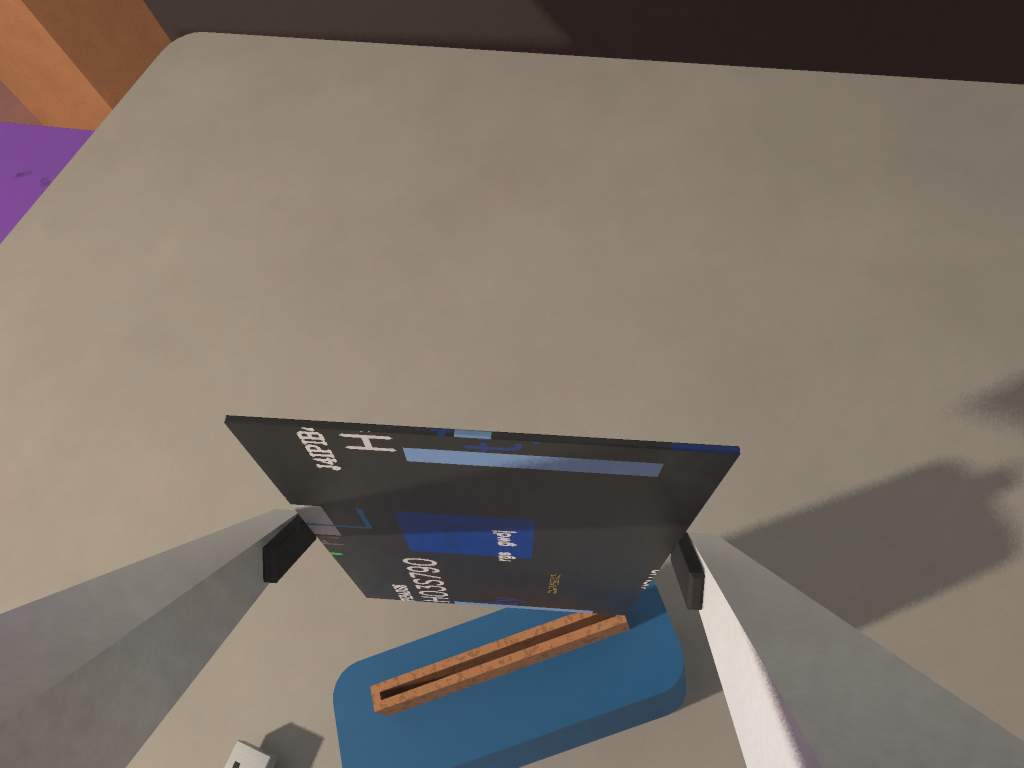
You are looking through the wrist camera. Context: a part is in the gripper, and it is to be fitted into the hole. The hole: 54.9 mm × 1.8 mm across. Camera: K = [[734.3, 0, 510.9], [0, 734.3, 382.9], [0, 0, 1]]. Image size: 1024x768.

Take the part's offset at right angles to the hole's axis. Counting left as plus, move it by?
3.1 mm
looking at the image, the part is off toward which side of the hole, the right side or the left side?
the right side
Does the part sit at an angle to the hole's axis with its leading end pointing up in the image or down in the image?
up
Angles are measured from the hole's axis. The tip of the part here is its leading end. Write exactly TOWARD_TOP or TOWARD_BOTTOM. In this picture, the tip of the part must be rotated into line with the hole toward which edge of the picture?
TOWARD_BOTTOM
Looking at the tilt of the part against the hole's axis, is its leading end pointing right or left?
left
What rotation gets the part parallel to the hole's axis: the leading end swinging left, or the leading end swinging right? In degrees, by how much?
12° right
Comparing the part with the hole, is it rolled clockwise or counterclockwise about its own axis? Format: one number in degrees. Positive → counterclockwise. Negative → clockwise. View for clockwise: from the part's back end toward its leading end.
-21
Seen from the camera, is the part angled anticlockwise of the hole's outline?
No
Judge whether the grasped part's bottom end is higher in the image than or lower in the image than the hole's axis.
higher
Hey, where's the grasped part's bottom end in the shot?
[496, 604]
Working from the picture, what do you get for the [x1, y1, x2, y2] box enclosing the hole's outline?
[381, 609, 613, 699]
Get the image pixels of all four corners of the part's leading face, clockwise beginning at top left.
[374, 594], [619, 610], [619, 615], [373, 598]
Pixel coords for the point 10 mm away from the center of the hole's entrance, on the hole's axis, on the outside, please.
[485, 645]
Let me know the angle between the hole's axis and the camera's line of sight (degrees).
17
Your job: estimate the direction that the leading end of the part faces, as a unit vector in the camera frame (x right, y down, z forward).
[0.00, 0.47, 0.88]
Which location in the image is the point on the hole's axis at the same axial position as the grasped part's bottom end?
[480, 641]
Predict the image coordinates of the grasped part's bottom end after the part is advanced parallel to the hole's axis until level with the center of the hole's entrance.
[510, 619]
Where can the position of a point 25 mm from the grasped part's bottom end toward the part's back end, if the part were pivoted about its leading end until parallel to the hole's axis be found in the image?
[463, 571]
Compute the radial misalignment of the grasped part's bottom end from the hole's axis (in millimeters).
7.9
